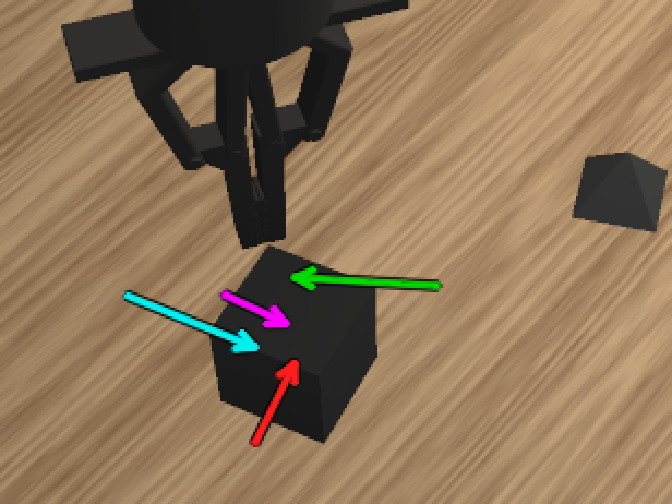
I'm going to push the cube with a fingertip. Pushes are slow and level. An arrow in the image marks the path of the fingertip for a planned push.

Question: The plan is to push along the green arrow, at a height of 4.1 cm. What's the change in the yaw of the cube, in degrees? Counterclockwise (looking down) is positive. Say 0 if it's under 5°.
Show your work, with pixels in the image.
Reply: The push goes from (437, 285) to (295, 277).
In the image, it goes mostly left.
The center of mass is at (296, 344). Projected to the push's height, it's at (293, 315).
The push's line passes above the center of mass.
Pushing left, above the center of mass, turns it counterclockwise.
Answer: 37
